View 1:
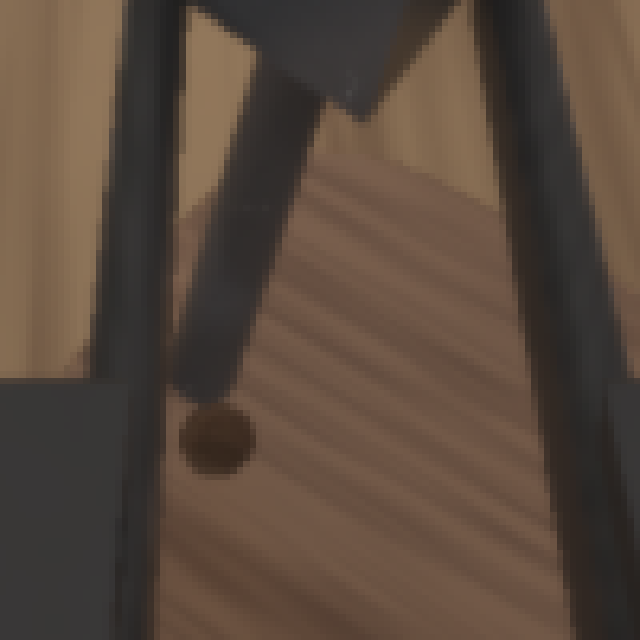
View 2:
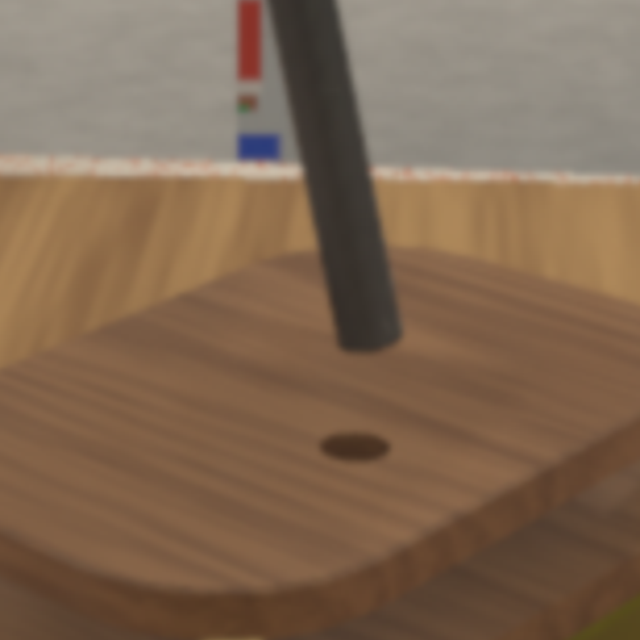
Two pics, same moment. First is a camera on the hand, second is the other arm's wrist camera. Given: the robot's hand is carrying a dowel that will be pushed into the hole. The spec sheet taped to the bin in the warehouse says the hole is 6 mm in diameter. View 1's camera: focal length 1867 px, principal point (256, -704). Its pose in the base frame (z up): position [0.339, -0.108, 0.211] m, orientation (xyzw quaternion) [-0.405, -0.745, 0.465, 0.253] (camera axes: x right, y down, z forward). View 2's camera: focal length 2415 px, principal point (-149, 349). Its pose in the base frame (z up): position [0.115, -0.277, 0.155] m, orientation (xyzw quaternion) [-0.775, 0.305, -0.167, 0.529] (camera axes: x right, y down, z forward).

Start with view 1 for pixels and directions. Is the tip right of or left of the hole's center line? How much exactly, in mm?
1.1 mm left

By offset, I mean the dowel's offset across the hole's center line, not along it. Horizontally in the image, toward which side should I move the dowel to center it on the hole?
The right.

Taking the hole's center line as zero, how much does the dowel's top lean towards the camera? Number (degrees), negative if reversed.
+1

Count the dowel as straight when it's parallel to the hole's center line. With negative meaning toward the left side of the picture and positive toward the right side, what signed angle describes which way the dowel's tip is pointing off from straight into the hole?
-12°

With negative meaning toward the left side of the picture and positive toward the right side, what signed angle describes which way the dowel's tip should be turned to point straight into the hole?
+12°

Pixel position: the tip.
(201, 371)

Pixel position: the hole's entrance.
(217, 439)

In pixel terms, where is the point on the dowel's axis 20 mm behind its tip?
(255, 196)

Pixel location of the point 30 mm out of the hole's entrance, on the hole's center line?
(213, 173)

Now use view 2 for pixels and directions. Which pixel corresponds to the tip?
(371, 342)

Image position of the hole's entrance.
(354, 446)

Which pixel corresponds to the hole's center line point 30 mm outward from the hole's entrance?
(361, 102)

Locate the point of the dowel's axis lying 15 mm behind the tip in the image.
(336, 171)

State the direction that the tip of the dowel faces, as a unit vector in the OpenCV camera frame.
[0.25, 0.92, 0.31]

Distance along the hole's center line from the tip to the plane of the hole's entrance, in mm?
9.3 mm

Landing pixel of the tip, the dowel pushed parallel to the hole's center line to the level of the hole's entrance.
(369, 444)

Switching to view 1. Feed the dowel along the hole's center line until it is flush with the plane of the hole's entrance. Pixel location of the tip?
(202, 448)
